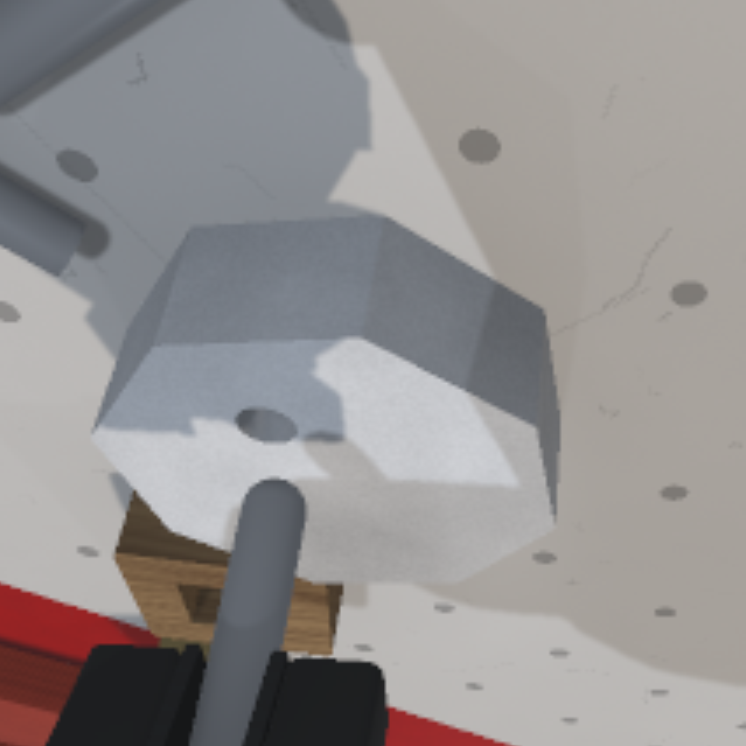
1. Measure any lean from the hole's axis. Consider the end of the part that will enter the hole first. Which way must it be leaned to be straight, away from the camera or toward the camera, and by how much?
Away from the camera, 3°
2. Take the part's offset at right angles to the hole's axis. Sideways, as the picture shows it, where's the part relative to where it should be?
Too far right
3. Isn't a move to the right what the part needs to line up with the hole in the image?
No
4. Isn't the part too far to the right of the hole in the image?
Yes
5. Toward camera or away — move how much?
4.6 mm away from the camera.
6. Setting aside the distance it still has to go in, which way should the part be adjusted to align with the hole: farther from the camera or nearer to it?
Farther
